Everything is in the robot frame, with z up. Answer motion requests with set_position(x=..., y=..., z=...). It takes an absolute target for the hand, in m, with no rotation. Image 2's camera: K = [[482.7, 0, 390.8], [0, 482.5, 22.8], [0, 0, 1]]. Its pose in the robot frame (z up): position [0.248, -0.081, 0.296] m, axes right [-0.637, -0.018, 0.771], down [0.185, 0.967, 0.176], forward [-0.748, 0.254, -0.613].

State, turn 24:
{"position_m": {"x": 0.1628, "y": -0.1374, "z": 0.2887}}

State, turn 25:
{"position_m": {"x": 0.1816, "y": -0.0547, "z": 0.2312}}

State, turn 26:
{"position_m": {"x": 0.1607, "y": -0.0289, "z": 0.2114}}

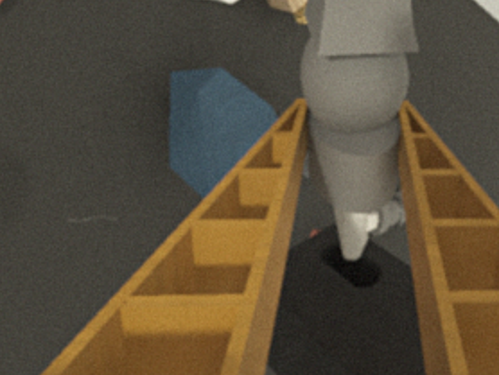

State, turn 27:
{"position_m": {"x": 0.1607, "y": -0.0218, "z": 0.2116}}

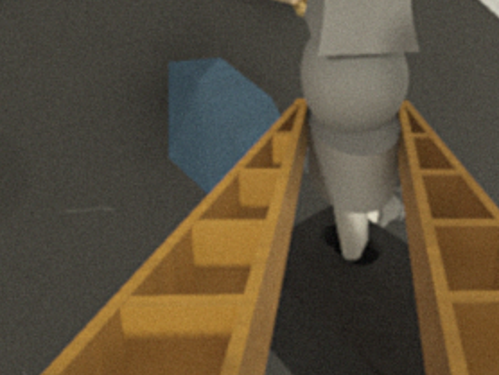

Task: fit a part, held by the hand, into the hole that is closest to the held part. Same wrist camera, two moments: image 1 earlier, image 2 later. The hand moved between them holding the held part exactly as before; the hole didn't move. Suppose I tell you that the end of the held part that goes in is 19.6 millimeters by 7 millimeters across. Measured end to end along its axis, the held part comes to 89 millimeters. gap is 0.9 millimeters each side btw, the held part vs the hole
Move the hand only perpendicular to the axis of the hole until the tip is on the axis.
set_position(x=0.1588, y=-0.0218, z=0.2093)
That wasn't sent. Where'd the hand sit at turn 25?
{"x": 0.1816, "y": -0.0547, "z": 0.2312}
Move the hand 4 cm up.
set_position(x=0.1607, y=-0.0218, z=0.2516)
